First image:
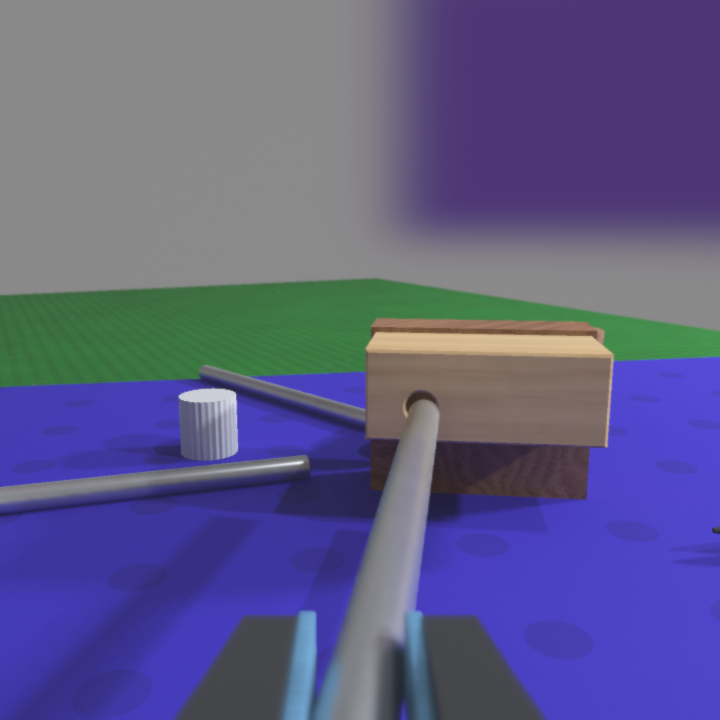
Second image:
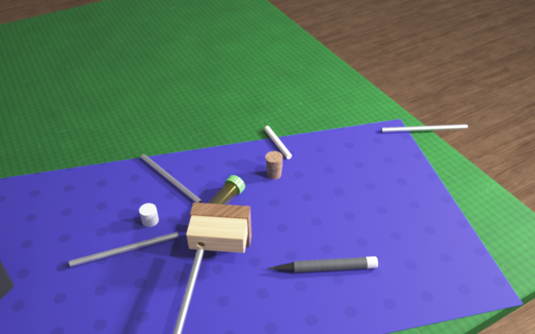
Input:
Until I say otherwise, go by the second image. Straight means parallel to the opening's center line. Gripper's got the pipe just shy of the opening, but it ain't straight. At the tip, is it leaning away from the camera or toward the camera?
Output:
Away

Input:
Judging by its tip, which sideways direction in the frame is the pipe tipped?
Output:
Right

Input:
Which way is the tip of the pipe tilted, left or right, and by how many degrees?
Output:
Right, 2 degrees

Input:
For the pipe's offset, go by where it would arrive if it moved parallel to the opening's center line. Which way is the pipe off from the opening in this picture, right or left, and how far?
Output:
Right, 1.1 mm
